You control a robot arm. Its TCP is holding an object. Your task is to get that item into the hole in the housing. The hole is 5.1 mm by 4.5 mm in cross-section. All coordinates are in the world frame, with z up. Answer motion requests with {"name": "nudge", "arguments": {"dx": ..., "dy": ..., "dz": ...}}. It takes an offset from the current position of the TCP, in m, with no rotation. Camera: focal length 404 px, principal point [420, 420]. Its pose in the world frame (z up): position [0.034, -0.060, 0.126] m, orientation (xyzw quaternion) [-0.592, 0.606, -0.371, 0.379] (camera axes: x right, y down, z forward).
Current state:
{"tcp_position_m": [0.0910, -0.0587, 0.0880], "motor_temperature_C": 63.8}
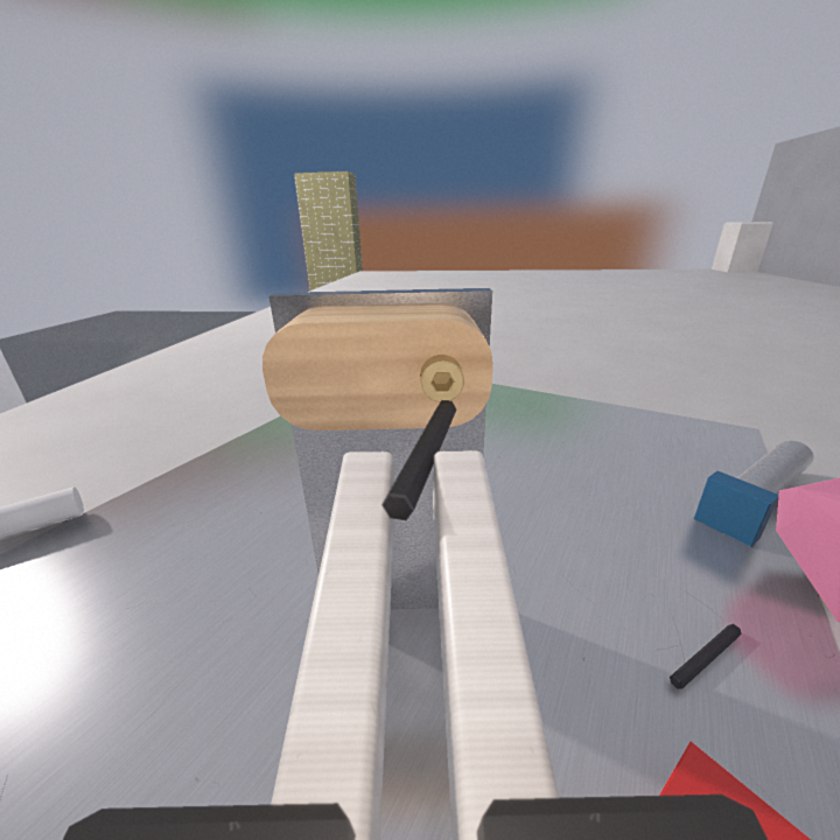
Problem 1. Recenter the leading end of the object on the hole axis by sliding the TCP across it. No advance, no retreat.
{"name": "nudge", "arguments": {"dx": 0.0000, "dy": 0.0004, "dz": 0.0029}}
